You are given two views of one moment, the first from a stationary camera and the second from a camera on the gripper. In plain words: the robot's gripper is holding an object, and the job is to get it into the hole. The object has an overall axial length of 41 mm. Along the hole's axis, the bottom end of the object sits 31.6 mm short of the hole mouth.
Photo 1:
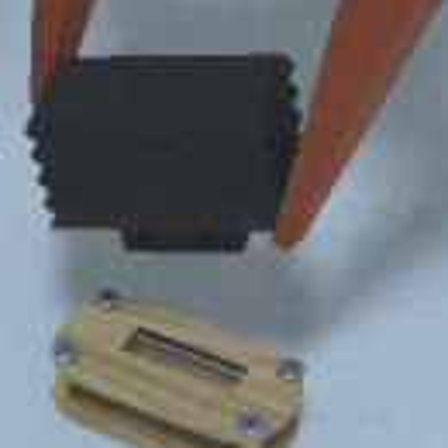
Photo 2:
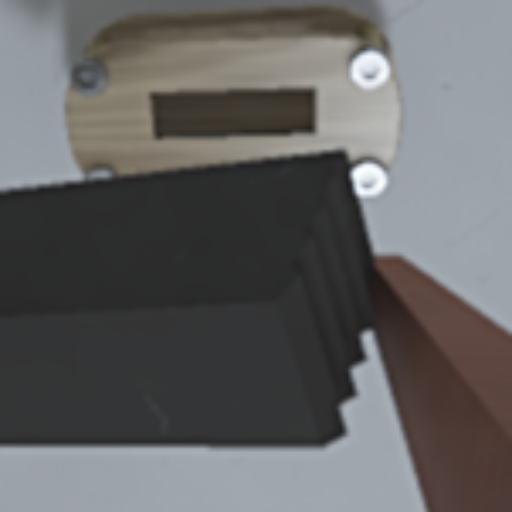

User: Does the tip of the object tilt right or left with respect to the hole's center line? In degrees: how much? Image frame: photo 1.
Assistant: Right, 13 degrees
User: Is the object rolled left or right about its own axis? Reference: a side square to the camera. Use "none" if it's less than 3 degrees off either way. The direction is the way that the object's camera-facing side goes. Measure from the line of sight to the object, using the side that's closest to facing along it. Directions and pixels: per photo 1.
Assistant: Left
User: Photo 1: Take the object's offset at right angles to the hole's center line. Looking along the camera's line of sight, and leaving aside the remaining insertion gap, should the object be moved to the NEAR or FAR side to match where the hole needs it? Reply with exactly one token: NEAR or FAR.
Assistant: NEAR
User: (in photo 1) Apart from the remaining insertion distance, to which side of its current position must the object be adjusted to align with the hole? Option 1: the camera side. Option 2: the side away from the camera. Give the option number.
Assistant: 1
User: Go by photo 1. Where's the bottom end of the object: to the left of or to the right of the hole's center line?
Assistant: Left
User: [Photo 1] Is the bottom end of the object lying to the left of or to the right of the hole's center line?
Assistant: Left
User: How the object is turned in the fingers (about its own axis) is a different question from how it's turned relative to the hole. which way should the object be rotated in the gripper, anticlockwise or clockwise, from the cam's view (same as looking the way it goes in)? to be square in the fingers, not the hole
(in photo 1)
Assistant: clockwise
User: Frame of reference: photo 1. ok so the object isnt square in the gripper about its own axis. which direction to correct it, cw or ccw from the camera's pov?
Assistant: cw
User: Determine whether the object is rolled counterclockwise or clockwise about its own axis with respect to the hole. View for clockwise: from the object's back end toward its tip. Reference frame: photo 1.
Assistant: Counterclockwise
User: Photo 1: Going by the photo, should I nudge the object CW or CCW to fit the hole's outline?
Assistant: Nudge it 13° CW.
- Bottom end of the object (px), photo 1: (189, 242)
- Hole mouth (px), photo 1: (185, 359)
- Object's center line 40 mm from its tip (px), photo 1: (156, 90)
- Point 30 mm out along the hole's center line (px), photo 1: (193, 257)
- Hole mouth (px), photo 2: (233, 113)
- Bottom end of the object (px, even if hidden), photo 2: (203, 191)
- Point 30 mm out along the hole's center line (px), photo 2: (221, 199)
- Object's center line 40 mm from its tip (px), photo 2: (105, 376)
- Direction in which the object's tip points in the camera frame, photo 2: [0.32, -0.58, 0.74]
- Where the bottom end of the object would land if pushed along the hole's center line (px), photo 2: (218, 101)
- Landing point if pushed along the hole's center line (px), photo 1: (180, 349)
